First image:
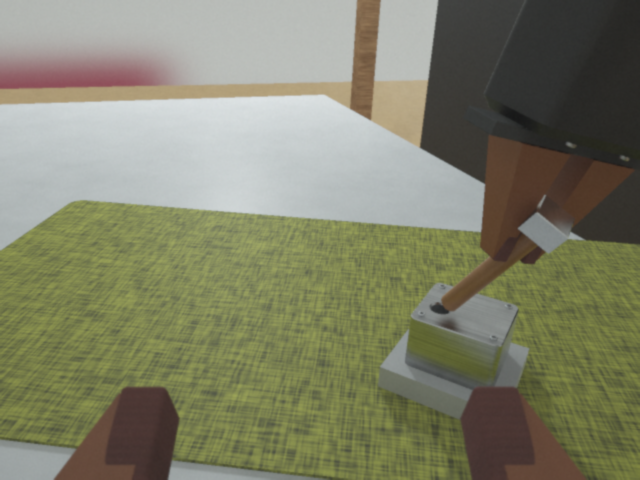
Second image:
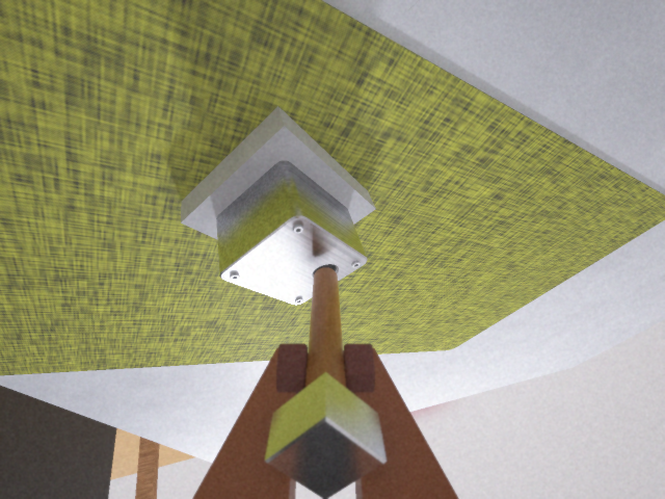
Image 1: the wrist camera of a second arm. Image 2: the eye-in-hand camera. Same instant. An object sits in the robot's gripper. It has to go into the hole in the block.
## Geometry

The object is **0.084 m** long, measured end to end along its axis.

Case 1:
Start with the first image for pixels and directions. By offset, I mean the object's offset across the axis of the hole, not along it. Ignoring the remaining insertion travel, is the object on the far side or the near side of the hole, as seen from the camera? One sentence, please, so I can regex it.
It is on the near side.
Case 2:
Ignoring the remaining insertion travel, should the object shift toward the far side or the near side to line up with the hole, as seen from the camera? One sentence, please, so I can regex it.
It should shift toward the far side.
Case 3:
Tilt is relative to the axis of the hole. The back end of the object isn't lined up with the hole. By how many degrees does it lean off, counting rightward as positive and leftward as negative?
+28°
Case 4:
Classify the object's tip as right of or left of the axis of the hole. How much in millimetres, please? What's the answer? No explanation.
4 mm right
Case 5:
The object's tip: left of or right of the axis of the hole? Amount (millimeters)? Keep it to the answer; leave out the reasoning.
4 mm right
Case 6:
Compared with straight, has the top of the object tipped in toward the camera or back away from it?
It has tipped 18 degrees in toward the camera.
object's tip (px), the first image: x=448, y=303
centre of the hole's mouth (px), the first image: x=440, y=308
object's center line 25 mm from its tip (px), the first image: x=475, y=281
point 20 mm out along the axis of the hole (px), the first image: x=445, y=278
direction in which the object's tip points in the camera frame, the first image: [-0.41, 0.56, 0.72]
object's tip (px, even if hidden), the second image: x=325, y=277
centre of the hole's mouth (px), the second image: x=325, y=272
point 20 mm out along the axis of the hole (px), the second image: x=336, y=310
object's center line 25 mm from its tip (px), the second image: x=325, y=307
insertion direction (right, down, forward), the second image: [-0.24, -0.78, 0.58]
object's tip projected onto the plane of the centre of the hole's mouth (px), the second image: x=322, y=267
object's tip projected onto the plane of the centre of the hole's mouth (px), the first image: x=446, y=312
